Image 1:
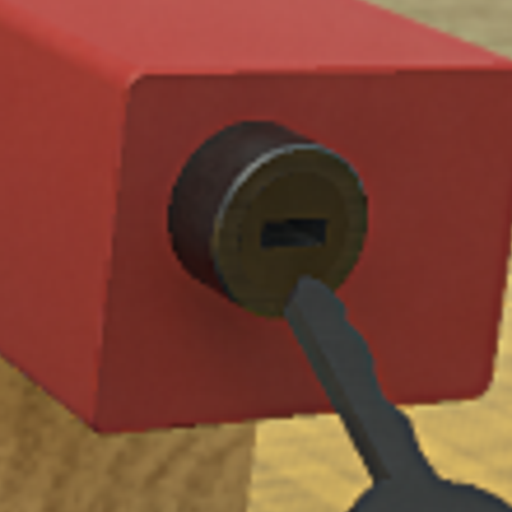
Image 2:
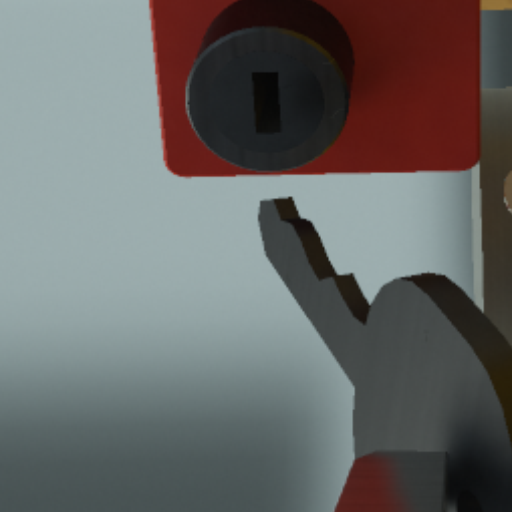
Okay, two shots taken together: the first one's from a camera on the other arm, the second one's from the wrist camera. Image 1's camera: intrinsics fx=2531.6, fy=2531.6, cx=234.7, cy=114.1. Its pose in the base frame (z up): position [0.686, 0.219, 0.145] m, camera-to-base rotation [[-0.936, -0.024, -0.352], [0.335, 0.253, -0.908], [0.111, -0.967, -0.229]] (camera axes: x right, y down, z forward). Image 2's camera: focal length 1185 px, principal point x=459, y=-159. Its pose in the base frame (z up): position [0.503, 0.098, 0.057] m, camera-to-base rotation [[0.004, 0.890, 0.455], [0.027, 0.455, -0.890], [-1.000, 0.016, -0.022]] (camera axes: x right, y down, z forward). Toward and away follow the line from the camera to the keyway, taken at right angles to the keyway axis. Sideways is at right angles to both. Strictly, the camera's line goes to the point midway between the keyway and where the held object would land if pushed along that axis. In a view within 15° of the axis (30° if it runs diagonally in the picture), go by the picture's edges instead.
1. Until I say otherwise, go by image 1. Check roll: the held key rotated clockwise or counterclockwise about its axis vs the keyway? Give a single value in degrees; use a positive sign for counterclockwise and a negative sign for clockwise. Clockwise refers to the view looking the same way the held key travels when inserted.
-11
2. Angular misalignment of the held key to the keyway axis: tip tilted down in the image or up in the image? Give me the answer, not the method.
Up
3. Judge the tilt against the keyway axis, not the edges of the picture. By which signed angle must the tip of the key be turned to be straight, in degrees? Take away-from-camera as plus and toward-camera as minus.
+14°
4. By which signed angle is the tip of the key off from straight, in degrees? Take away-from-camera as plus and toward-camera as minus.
-14°
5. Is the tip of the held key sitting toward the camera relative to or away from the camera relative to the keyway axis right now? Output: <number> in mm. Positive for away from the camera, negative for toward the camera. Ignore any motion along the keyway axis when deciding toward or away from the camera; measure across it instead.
-4.5
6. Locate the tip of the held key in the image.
x=304, y=285
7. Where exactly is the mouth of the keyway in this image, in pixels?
x=293, y=233
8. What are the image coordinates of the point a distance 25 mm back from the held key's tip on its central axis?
x=414, y=487
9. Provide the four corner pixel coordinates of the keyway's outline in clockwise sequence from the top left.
x=262, y=220, x=327, y=217, x=324, y=244, x=259, y=248
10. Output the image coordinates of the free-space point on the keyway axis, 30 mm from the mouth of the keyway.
x=463, y=329
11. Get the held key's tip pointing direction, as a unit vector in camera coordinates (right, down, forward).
[-0.38, -0.68, 0.62]
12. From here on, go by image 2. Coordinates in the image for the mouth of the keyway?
x=266, y=102
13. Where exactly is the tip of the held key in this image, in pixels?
x=268, y=208
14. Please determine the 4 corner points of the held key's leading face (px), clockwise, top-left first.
x=260, y=200, x=279, y=198, x=276, y=216, x=257, y=218
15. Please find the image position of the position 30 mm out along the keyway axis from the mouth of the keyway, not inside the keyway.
x=222, y=273
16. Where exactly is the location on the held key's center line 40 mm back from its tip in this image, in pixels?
x=460, y=475
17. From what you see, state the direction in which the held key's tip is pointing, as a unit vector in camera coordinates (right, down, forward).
[-0.50, -0.25, 0.83]
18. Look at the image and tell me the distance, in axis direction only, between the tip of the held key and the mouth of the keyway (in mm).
11.8 mm
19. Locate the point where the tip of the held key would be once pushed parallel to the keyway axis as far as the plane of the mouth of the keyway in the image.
x=281, y=147
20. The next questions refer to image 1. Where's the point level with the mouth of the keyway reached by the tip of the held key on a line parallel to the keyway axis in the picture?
x=242, y=248
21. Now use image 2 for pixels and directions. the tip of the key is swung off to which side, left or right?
left
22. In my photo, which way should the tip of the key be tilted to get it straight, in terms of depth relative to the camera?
Toward the camera
